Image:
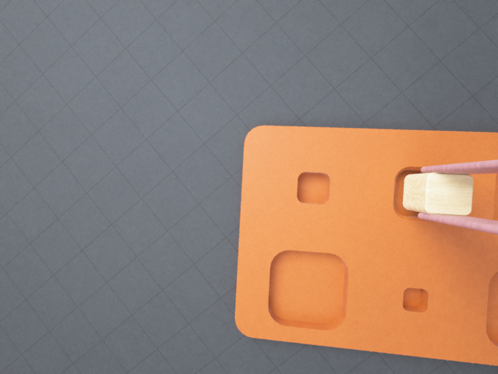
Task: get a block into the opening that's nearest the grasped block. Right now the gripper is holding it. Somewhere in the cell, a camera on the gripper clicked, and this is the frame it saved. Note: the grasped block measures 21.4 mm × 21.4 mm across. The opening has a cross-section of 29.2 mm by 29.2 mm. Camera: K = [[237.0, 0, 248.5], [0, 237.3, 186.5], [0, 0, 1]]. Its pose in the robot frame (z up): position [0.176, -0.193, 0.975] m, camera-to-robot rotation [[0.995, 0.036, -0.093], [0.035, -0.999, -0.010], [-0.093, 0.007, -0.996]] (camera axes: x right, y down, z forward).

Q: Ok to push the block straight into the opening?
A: Not yet. Swing the block's rear end 3° away from the camera, pivoting on its leading end. Then push it straight in.
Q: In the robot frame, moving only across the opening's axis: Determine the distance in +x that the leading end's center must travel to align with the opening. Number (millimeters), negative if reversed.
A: 2
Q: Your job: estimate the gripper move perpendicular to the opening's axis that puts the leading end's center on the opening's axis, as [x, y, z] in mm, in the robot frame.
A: [2.1, -0.8, 0.0]
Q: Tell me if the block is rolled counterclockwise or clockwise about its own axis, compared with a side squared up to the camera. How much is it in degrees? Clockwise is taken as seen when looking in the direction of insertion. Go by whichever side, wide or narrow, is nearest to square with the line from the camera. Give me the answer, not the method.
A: 0°
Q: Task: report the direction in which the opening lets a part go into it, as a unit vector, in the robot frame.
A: [0.00, 0.00, -1.00]
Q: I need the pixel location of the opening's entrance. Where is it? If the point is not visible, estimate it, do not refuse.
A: (422, 194)
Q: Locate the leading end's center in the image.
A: (422, 192)
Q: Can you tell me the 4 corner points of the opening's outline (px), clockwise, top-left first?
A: (398, 169), (449, 171), (446, 219), (395, 216)
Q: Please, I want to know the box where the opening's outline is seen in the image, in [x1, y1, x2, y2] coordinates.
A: [395, 169, 449, 219]
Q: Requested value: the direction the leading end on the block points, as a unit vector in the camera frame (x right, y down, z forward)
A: [0.14, -0.01, 0.99]
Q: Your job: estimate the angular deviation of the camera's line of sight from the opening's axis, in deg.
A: 31°
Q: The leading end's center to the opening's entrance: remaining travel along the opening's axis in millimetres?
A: 4 mm
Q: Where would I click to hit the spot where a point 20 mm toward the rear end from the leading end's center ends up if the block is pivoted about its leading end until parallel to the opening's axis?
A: (446, 194)
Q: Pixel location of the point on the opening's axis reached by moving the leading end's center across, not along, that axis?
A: (425, 194)
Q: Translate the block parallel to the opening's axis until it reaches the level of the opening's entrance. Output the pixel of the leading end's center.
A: (418, 192)
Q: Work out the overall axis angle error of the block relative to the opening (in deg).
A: 3°
